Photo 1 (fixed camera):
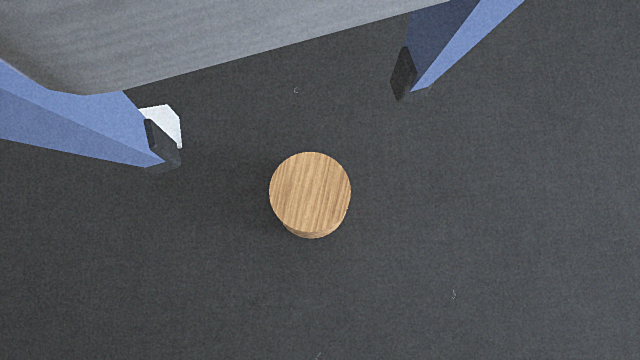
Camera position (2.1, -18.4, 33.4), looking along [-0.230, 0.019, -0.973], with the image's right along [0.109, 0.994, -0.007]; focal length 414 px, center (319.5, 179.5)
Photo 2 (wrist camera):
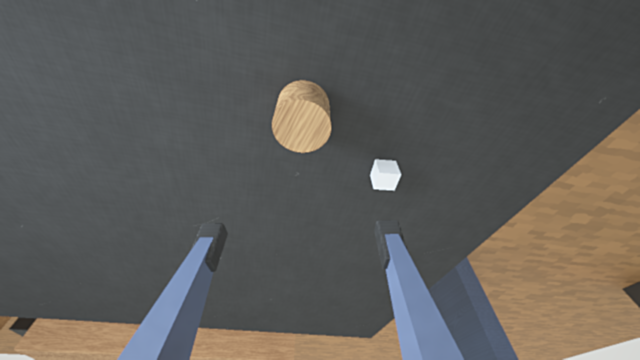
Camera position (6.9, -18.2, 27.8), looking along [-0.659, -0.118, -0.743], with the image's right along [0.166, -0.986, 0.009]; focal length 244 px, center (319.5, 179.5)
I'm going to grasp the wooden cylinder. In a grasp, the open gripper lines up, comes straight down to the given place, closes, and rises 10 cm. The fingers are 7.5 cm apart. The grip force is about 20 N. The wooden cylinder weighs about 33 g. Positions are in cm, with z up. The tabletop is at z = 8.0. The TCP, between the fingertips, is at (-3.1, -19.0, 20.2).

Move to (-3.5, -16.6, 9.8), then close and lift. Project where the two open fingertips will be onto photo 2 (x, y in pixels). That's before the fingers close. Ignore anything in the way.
(231, 124) and (322, 122)

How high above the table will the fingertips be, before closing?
1.8 cm

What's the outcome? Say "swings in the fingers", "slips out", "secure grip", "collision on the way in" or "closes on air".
collision on the way in
